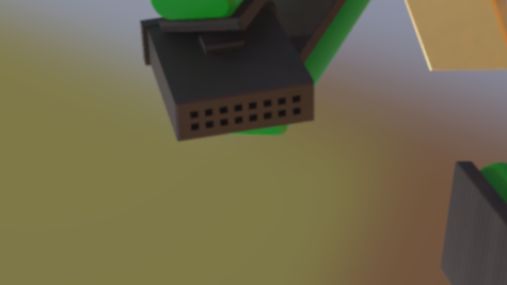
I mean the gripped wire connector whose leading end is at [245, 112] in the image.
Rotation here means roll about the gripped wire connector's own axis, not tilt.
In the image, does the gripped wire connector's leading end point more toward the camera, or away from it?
toward
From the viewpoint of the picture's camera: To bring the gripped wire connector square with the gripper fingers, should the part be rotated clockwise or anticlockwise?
anticlockwise
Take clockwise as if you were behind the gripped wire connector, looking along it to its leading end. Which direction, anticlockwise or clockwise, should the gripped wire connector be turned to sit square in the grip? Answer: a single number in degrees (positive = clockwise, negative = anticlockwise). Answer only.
+18
